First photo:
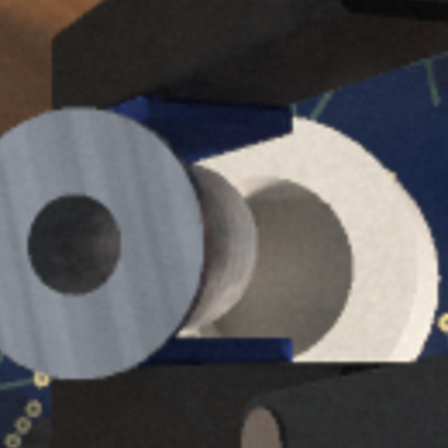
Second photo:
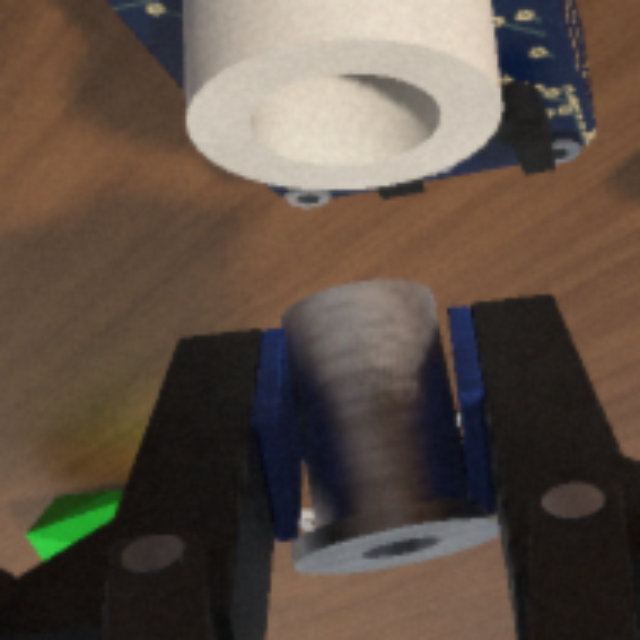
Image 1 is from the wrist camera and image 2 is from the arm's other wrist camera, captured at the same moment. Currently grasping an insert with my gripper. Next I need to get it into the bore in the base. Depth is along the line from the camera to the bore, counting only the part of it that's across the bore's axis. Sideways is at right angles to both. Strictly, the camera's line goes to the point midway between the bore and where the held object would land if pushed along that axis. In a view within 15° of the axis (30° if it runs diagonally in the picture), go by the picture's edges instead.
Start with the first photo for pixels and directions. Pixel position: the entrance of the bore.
(257,271)

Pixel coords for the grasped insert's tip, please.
(175,246)

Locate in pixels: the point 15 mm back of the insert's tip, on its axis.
(117,245)

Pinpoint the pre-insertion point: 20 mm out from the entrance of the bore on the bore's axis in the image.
(205,249)

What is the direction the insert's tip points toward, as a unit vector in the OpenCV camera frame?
[0.42, -0.08, 0.90]

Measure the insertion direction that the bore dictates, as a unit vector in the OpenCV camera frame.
[0.39, 0.03, 0.92]

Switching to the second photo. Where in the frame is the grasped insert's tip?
(357,309)

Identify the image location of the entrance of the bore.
(346,122)

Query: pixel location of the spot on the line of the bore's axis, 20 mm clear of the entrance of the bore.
(359,305)

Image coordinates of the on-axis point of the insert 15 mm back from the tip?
(384,453)

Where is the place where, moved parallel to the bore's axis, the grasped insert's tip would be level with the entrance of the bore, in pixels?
(344,136)

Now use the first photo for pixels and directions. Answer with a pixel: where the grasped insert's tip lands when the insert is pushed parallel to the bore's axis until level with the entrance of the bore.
(228,267)

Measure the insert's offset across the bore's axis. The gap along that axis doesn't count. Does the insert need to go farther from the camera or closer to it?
Closer to the camera, by 3.0 mm.

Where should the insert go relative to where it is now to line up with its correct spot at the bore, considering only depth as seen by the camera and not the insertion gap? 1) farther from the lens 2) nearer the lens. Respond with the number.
2

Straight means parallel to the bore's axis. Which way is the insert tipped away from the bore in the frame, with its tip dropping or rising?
rising

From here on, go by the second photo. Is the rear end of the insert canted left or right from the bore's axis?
right

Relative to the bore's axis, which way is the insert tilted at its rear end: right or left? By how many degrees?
right, 6°
